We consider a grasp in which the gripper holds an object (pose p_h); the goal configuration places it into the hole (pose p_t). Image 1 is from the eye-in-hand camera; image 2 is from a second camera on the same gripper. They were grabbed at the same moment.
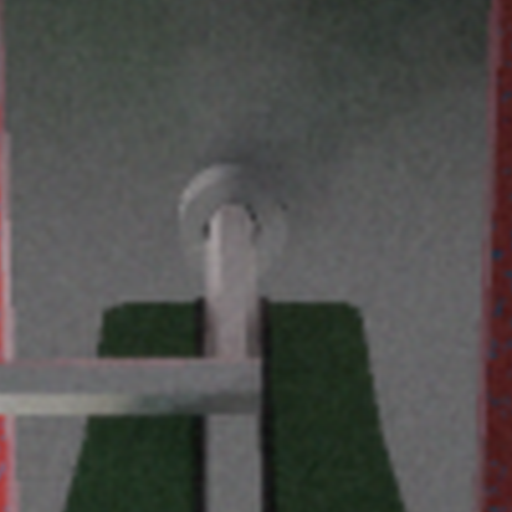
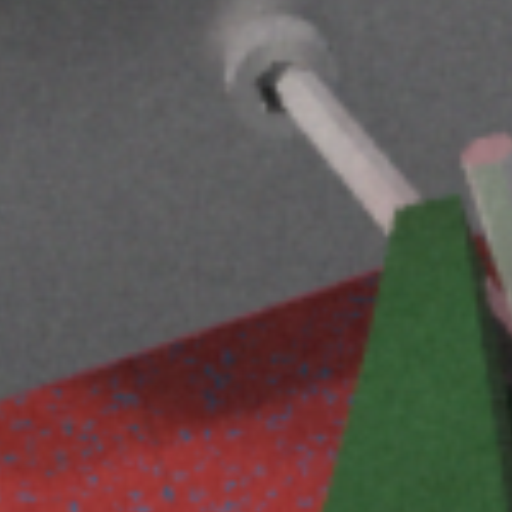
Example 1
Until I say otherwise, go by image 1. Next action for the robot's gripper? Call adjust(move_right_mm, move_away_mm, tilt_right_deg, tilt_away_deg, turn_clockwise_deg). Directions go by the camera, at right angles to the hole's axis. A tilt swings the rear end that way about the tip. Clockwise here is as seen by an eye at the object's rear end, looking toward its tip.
adjust(0.1, 0.8, 0, 9, 1)
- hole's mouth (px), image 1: (232, 230)
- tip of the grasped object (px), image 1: (231, 223)
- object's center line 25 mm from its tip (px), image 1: (231, 283)
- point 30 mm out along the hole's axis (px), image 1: (229, 371)
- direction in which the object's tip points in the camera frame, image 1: [0.01, -0.21, 0.98]
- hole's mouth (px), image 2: (285, 88)
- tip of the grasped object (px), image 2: (295, 85)
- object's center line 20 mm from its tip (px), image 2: (379, 186)
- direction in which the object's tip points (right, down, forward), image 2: [-0.34, -0.43, 0.84]
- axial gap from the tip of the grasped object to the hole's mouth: 0 mm
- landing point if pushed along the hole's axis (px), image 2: (295, 83)
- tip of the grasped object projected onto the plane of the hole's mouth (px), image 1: (231, 221)
